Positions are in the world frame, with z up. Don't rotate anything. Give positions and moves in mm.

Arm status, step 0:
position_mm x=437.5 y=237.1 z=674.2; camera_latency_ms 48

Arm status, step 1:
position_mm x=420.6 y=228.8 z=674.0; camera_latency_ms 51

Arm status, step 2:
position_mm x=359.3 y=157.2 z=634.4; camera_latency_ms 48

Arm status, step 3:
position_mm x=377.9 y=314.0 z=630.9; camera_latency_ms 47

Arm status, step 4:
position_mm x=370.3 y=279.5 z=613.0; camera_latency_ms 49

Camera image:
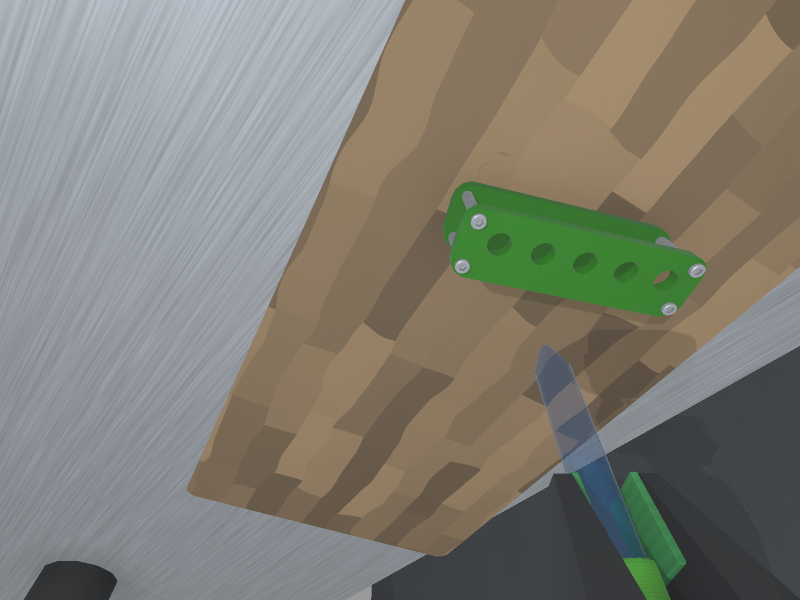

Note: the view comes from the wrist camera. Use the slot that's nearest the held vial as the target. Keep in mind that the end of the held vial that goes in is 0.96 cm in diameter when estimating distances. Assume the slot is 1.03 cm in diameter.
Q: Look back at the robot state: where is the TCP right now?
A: x=370.3 y=279.5 z=613.0
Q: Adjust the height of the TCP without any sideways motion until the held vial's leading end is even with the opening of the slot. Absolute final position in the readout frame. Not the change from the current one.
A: x=370.3 y=279.5 z=549.2
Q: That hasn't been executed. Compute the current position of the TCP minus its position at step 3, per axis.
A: x=-7.6 y=-34.5 z=-17.9
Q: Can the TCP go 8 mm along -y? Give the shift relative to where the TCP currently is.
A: x=0.0 y=-8.0 z=0.0
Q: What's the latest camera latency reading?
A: 49 ms
